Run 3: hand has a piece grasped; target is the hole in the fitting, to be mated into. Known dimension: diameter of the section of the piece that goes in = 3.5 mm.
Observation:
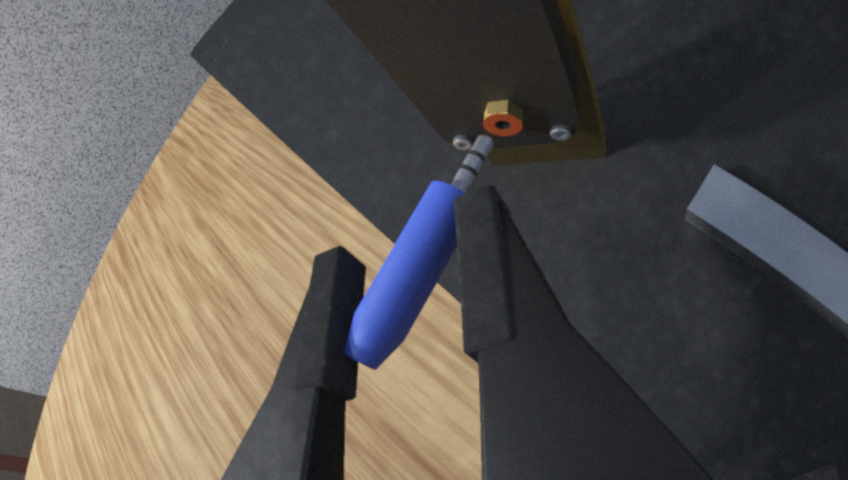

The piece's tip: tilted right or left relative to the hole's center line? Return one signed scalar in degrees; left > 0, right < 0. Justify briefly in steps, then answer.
Tip at [487, 138]
30 mm back along its center line: [412, 269]
If it were straight, that would be at [470, 286]
The difference has a component of 60.9 px left
At about 5.61 px/mm, that's 60.9 / 5.61 = 10.9 mm
Its back end leans asin(10.9 / 30) = 21° that way, so its tip points right
=> -21

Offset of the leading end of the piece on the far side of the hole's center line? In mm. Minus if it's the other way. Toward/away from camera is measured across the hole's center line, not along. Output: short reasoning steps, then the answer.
Tip at [487, 138], hole at [502, 125]
Gap along the axis ≈ 11.0 mm
Pushed straight in, it lands at [491, 95]
Its miss has a component of 28.2 px closer to the camera
Scale that way ≈ 2.61 px/mm
Offset = 28.2 / 2.61 = 10.8 mm
=> -10.8

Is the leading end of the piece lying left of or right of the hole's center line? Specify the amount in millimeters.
Left, 3.1 mm

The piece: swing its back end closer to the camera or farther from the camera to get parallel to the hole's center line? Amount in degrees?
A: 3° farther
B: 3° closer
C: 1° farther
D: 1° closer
B
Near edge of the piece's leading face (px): [487, 135]
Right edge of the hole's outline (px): [510, 125]
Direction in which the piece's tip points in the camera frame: [0.49, -0.85, 0.19]
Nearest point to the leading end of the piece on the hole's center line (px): [499, 166]
